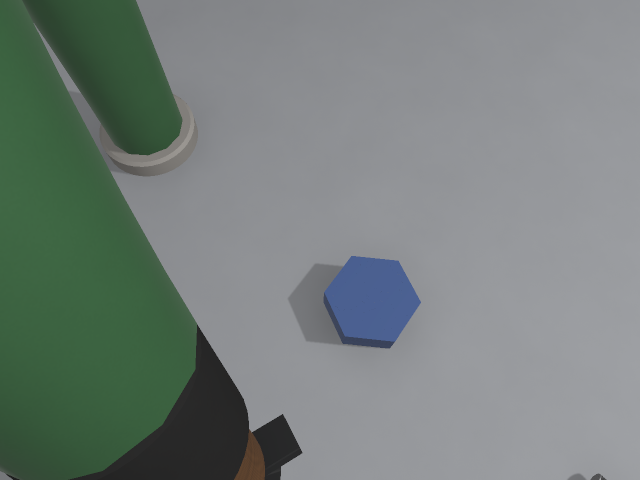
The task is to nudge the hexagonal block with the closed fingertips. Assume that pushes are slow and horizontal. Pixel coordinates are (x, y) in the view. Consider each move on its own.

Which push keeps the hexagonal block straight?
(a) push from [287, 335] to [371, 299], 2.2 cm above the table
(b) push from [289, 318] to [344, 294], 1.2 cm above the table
(a)
